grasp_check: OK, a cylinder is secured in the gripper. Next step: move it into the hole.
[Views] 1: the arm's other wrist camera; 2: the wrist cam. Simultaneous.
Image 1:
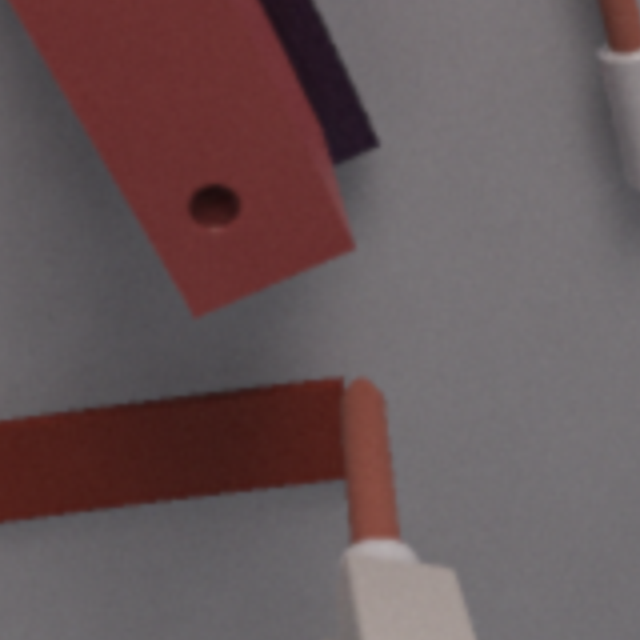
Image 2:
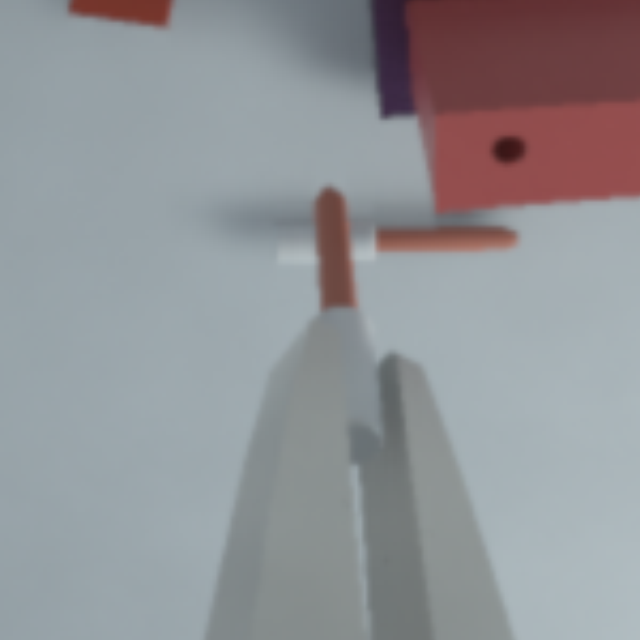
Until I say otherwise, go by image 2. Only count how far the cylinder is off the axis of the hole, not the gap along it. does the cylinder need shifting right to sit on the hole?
yes
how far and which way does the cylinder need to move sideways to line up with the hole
30 mm right
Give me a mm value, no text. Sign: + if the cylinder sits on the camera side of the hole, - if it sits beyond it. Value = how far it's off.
-2
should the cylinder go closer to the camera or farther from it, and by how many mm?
closer to the camera, 2 mm
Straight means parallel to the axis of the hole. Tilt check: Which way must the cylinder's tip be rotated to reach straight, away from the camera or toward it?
The tip must be rotated 5° toward the camera.
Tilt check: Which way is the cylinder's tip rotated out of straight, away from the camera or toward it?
The tip is rotated 5° away from the camera.
